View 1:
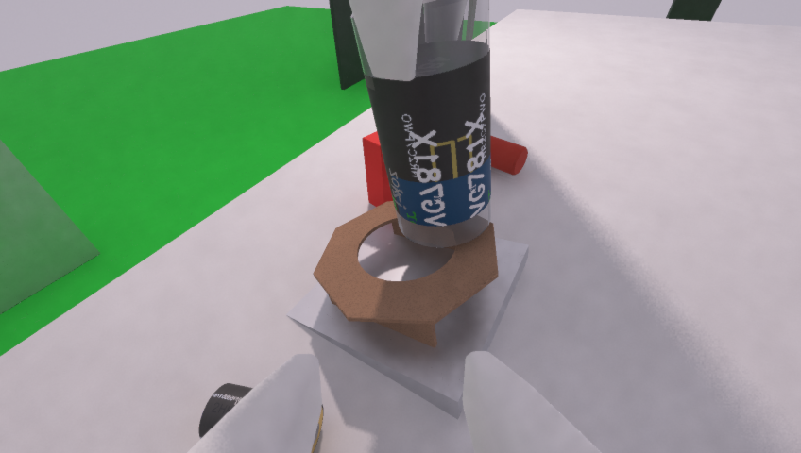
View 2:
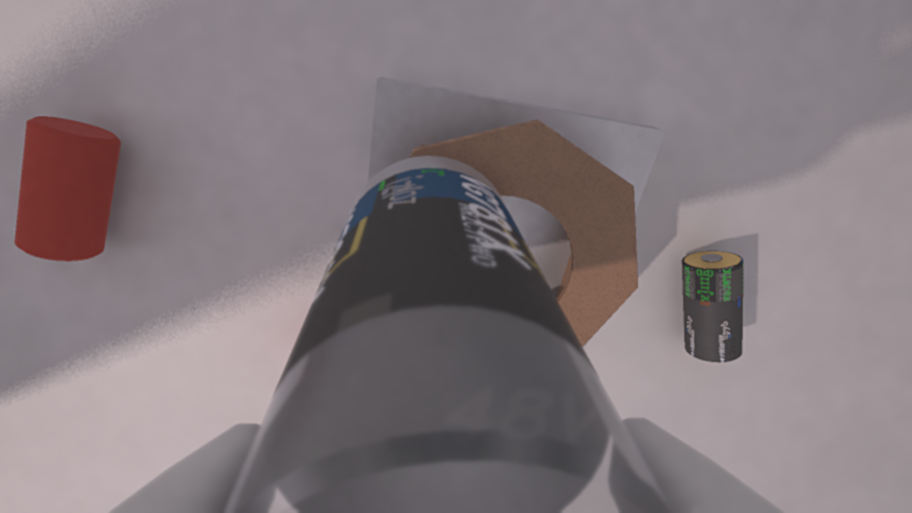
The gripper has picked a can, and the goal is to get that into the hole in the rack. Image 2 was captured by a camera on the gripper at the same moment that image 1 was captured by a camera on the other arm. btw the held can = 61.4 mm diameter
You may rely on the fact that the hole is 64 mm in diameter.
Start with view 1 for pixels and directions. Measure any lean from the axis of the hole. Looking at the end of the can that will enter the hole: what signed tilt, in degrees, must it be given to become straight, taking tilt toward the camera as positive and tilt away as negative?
2.5°
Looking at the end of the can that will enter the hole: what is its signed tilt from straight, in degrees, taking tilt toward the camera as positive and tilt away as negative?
-2.5°
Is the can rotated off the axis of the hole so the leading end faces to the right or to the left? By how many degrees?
right, 1.0 degrees
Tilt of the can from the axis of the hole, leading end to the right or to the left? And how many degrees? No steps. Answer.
right, 1.0 degrees
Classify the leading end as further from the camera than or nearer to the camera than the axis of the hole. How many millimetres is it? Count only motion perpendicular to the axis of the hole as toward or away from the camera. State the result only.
further, 17.7 mm
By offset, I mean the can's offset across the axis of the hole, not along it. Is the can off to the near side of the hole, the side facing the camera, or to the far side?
far
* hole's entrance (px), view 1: (405, 244)
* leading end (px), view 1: (444, 218)
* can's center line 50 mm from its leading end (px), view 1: (436, 151)
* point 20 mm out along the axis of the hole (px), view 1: (400, 219)
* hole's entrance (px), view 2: (496, 269)
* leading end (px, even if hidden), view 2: (429, 233)
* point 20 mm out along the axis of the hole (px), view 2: (502, 294)
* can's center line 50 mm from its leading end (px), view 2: (433, 301)
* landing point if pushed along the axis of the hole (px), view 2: (430, 230)
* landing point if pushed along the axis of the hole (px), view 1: (444, 222)
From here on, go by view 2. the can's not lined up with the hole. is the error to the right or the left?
to the left
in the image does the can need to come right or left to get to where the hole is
right
